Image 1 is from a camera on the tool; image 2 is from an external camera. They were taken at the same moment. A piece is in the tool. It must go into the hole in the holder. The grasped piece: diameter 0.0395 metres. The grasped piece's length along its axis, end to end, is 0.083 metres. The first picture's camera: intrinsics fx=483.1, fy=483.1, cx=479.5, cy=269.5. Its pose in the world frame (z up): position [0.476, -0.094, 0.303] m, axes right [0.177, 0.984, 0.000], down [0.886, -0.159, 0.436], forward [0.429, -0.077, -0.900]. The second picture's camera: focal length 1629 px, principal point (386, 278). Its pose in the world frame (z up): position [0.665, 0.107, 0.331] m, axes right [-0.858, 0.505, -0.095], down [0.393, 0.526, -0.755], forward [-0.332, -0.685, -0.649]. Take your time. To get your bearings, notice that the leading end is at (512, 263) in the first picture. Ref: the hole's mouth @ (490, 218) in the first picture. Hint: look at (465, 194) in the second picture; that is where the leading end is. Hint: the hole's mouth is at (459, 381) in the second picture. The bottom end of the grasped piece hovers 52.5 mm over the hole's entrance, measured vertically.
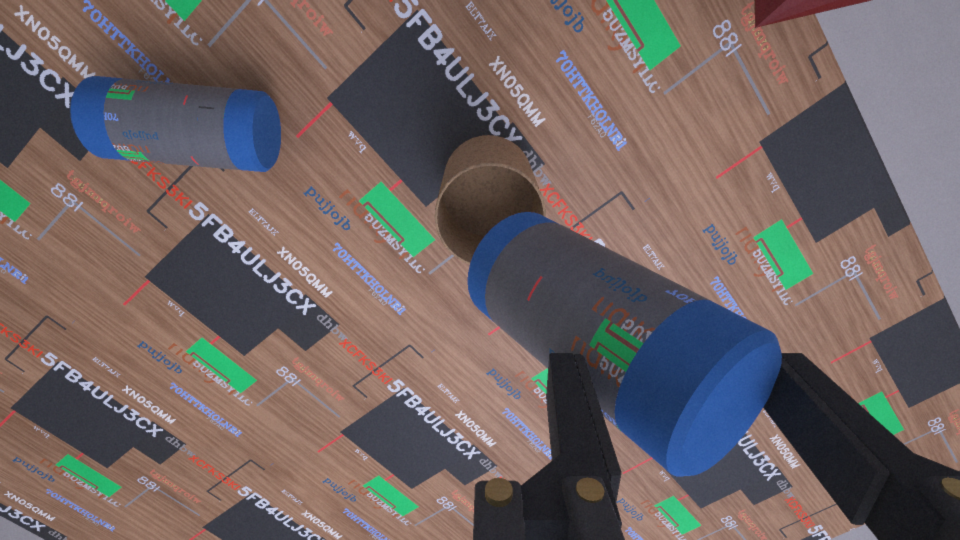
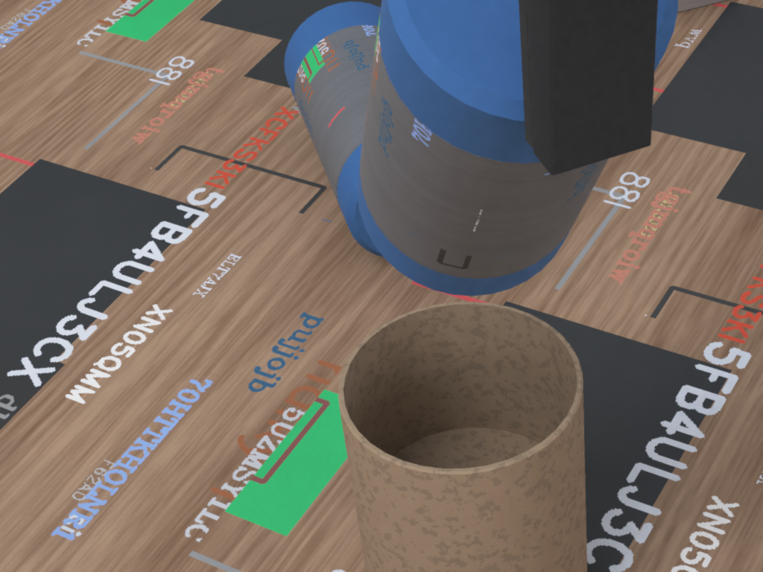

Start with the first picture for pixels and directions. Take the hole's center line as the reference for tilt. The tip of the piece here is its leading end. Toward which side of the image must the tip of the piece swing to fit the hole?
Right

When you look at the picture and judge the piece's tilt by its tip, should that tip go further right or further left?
The tip should go further right.

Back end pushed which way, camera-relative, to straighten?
Toward the camera.

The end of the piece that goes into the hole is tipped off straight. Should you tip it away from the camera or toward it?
away

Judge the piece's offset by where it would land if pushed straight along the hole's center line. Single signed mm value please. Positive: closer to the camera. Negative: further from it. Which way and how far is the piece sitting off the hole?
1.4

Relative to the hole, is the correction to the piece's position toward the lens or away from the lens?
Away from the lens

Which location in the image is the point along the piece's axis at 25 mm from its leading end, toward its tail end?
(559, 295)

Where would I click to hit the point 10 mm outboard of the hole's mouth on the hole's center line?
(490, 226)

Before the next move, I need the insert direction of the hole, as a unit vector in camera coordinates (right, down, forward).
[0.00, -0.44, 0.90]

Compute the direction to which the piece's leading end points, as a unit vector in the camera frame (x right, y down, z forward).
[-0.55, -0.41, 0.73]

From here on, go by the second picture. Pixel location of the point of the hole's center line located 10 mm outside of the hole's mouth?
(456, 346)

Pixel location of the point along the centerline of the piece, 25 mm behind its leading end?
(481, 143)

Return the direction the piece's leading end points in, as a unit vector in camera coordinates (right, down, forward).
[-0.07, 0.30, 0.95]

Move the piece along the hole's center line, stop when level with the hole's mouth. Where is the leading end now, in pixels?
(481, 399)

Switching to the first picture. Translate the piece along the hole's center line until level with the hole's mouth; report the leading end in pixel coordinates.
(505, 214)

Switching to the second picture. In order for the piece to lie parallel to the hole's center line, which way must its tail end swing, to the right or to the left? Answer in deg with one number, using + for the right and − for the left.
-8

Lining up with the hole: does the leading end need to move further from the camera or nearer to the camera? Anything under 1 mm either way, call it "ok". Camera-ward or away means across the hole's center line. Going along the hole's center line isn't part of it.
further

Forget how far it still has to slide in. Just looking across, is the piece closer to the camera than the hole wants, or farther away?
closer

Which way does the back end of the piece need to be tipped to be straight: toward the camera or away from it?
The back end needs to be tipped away from the camera.

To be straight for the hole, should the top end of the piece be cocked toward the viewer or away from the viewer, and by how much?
Away from the viewer, 33°
